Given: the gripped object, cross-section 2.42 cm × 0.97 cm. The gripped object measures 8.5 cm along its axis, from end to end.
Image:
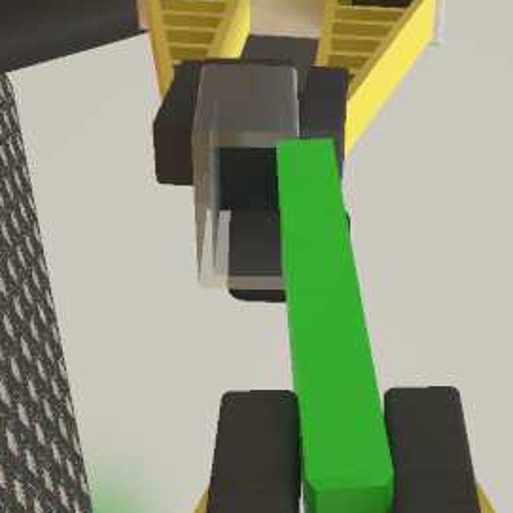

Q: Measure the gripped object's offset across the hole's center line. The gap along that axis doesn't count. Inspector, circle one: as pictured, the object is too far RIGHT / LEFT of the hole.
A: Right
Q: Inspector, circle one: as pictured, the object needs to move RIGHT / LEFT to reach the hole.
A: Left
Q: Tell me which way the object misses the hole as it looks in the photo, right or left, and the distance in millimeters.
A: Right, 11.1 millimeters
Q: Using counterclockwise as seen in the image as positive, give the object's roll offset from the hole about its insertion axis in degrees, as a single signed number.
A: 3
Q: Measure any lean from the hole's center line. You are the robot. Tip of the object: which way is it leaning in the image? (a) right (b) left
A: b
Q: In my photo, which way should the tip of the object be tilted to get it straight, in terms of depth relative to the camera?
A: Away from the camera
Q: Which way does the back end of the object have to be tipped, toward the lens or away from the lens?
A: Toward the lens
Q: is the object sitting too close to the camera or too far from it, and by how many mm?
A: too close to the camera, 9.7 mm
